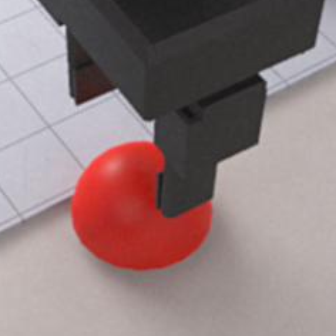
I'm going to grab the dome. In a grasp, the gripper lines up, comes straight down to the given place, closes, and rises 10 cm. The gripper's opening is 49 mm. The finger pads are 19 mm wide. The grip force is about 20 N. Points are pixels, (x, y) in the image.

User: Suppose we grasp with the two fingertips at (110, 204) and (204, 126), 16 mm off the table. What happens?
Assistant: A finger hits the dome on the way in.
